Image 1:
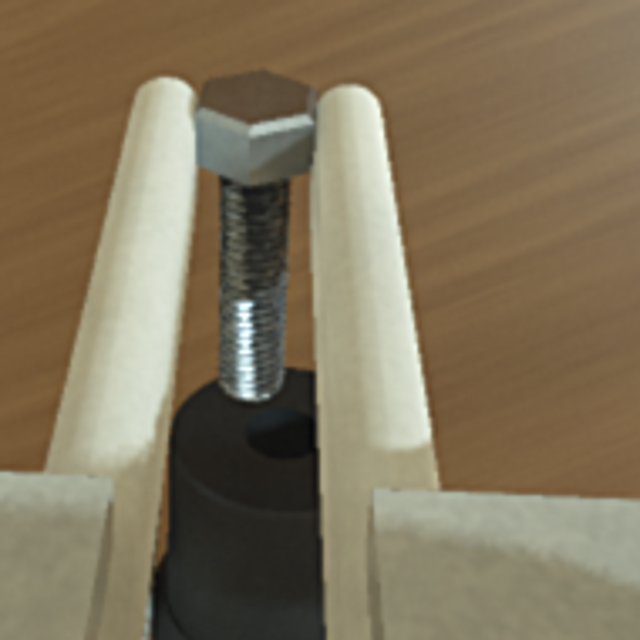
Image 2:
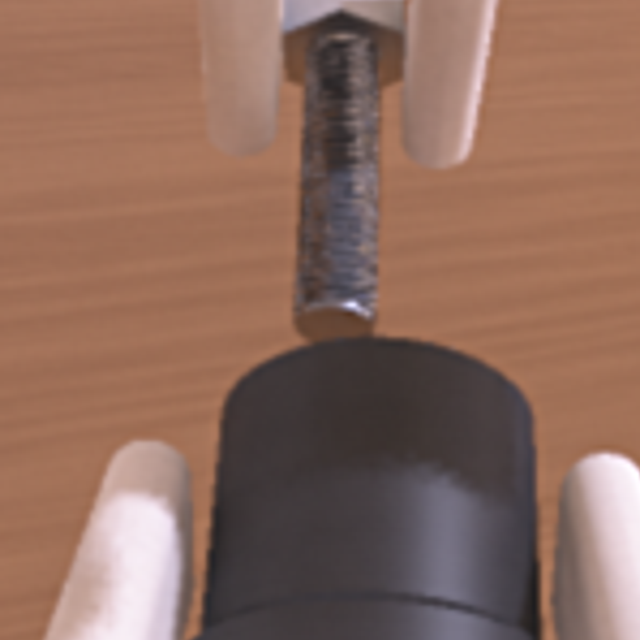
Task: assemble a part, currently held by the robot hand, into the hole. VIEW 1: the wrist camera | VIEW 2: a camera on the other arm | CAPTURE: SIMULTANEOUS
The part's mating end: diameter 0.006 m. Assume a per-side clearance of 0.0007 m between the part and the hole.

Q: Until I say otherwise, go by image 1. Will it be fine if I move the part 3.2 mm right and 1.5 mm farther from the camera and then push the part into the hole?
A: No. Tilt the part's tail end 6° farther from the camera, pivoting on its leading end. Then make that move, and slide it straight in.
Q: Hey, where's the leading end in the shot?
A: [250, 378]
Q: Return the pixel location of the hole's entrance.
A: [283, 433]
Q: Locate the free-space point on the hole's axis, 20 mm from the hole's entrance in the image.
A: [293, 243]
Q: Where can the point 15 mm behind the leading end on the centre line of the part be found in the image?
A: [253, 240]
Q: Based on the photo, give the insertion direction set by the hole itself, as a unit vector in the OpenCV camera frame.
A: [-0.03, 0.94, 0.34]
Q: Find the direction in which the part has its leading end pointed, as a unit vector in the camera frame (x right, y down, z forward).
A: [-0.02, 0.90, 0.43]
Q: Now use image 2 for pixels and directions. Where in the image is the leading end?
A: [334, 327]
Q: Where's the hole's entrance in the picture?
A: [377, 424]
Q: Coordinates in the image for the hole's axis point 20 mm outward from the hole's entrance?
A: [384, 197]
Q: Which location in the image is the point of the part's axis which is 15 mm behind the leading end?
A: [340, 151]
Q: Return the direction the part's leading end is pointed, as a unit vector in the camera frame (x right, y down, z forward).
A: [-0.02, 0.88, -0.47]
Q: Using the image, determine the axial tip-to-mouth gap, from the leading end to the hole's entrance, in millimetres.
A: 6.8
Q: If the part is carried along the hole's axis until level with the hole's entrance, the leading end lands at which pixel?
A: [330, 410]
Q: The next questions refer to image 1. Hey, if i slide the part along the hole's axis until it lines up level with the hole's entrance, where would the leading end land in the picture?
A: [248, 441]
